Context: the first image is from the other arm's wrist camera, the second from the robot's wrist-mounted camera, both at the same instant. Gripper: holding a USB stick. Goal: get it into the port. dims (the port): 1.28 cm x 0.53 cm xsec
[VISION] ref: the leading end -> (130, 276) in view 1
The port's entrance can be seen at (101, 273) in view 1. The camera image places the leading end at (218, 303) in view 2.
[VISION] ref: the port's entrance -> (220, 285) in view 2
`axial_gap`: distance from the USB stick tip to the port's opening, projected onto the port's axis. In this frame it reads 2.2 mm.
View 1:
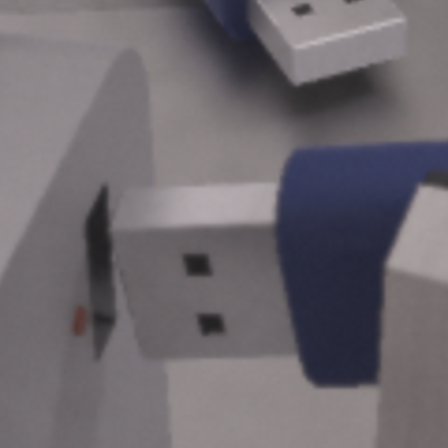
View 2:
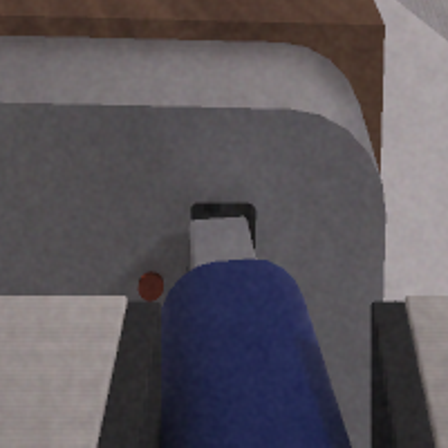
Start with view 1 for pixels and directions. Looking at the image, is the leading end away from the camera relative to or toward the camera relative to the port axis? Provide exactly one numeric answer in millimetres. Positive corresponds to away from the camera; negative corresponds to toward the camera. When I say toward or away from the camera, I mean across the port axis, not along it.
-0.2
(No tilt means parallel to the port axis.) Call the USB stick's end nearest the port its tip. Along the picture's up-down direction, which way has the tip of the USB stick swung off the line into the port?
Downward
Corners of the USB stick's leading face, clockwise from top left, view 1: (119, 187), (153, 321), (141, 363), (106, 229)
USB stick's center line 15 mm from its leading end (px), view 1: (342, 268)
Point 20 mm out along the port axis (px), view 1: (381, 311)
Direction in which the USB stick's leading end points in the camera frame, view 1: [-0.95, -0.01, 0.32]
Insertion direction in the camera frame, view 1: [-0.94, -0.17, 0.28]
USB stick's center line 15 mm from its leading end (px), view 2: (237, 438)
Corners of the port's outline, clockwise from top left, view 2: (190, 202), (256, 203), (250, 370), (183, 369)
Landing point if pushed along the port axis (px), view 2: (218, 283)
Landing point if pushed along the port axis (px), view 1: (100, 272)
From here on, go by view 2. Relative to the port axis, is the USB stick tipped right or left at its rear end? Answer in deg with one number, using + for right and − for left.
+5.3
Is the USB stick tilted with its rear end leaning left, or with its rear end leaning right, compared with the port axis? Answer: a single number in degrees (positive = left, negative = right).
-5.3
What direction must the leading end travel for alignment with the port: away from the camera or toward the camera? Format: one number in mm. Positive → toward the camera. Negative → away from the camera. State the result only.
-0.2
